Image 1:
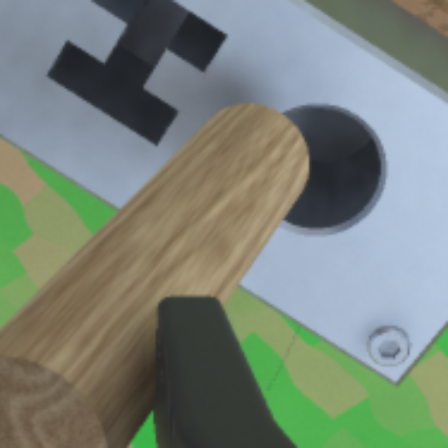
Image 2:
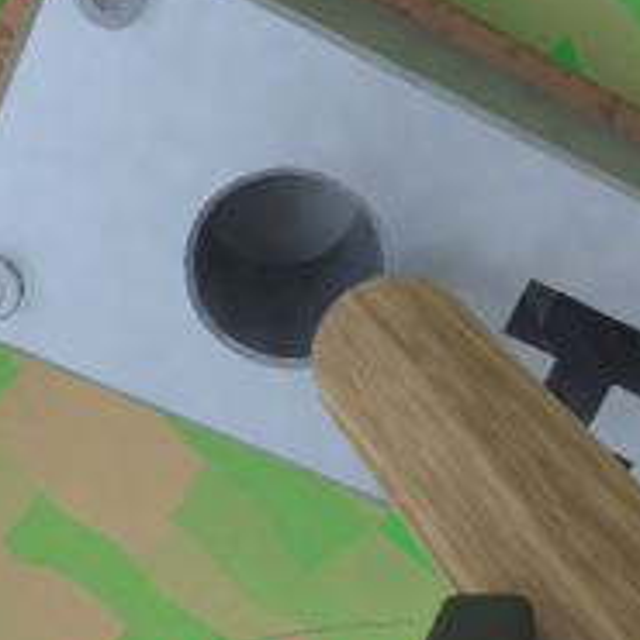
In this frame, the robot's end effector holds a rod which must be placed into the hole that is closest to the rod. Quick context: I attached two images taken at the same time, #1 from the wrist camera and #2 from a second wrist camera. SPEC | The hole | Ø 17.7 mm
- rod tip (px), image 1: (250, 161)
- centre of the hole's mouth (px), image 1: (316, 171)
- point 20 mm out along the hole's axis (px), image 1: (308, 221)
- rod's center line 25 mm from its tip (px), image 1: (196, 226)
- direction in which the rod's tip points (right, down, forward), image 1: [0.37, -0.44, 0.82]
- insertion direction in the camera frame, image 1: [0.22, -0.45, 0.87]
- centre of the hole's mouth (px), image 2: (290, 271)
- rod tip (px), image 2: (396, 359)
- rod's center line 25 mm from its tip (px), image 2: (474, 454)
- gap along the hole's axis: 12.8 mm
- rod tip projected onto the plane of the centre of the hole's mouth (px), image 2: (384, 315)
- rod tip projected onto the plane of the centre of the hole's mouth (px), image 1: (258, 133)
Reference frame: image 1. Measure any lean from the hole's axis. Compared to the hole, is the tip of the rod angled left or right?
Right.
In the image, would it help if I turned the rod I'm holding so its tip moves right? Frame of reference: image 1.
No
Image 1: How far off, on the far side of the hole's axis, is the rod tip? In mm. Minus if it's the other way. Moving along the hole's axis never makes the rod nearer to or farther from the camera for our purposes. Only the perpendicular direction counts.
-3.8
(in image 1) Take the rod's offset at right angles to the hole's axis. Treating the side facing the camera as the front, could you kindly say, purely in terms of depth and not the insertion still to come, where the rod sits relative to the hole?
In front of it
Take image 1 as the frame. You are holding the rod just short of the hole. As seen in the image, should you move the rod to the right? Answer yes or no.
Yes
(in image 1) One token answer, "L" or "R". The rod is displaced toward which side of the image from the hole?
L
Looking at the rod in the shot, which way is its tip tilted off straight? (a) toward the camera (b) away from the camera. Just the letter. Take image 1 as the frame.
a
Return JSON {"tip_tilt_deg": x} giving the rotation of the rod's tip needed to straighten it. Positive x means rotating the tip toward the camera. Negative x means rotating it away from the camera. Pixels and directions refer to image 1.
{"tip_tilt_deg": -2}
